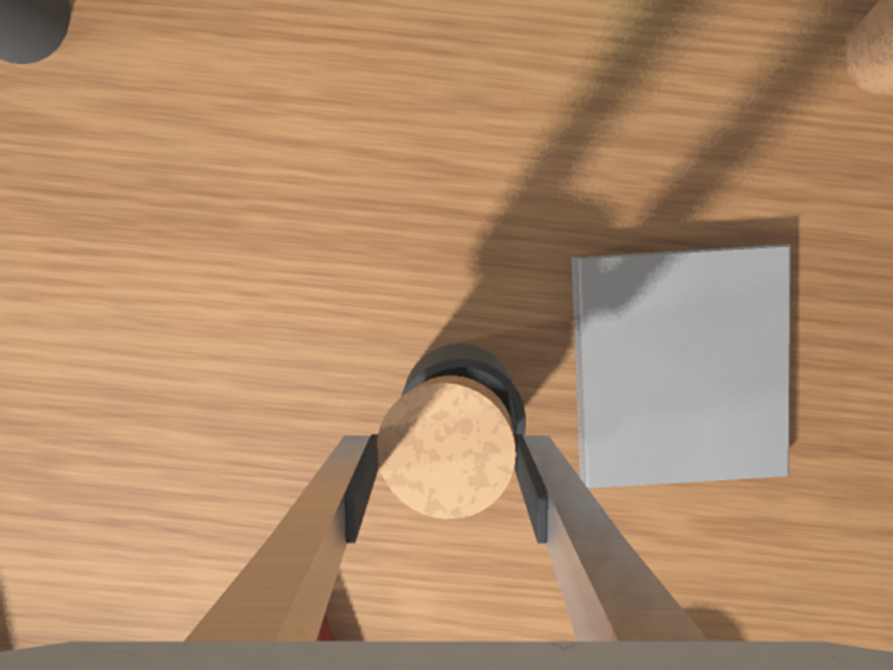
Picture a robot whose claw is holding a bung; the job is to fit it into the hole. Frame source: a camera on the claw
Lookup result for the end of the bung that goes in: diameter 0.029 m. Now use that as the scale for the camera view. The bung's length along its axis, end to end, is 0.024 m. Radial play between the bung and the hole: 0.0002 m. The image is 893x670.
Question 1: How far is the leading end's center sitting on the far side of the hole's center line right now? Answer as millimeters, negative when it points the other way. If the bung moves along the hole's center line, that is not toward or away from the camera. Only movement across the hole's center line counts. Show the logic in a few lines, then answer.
Leading end at (458, 422), hole at (461, 422)
Gap along the axis ≈ 1.8 mm
Pushed straight in, it lands at (458, 420)
Its miss has a component of 2.8 px towards the camera
Scale that way ≈ 3.75 px/mm
Offset = 2.8 / 3.75 = 0.7 mm
Answer: -0.7
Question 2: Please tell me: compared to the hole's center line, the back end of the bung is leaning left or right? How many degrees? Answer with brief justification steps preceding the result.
Leading end at (458, 422)
20 mm back along its center line: (447, 445)
If it were straight, that would be at (460, 445)
The difference has a component of 12.9 px left
At about 4.43 px/mm, that's 12.9 / 4.43 = 2.9 mm
Its back end leans asin(2.9 / 20) = 8° that way, so its leading end points right
Answer: 8 degrees left
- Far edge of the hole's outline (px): (465, 477)
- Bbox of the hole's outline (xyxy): [404, 367, 517, 477]
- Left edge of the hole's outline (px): (404, 427)
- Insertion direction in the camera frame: [0.00, -0.13, 0.99]
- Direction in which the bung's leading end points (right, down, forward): [0.15, -0.13, 0.98]
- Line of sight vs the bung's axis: 17 degrees
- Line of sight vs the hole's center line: 15 degrees
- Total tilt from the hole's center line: 8 degrees
